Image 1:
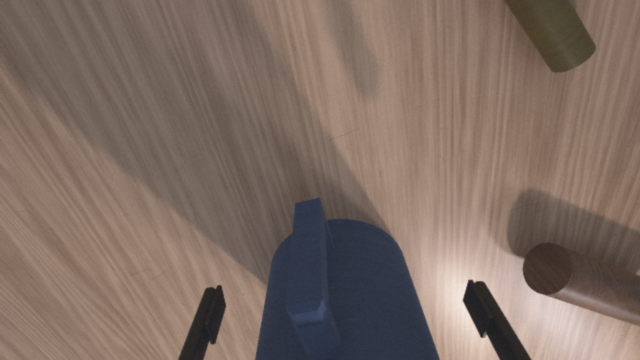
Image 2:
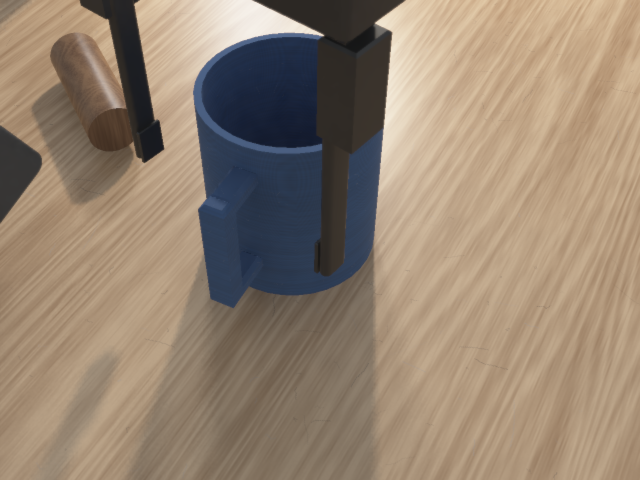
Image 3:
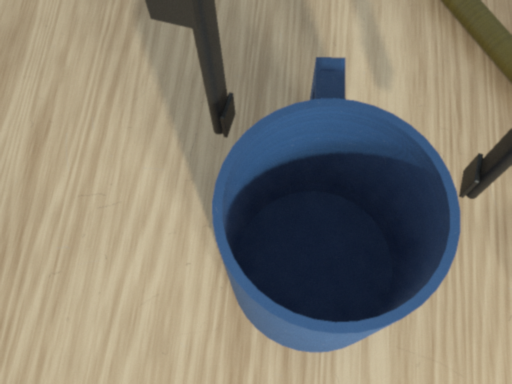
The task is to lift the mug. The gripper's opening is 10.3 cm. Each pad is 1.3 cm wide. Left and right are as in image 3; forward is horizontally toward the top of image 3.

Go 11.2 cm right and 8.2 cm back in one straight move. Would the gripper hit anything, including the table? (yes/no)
yes
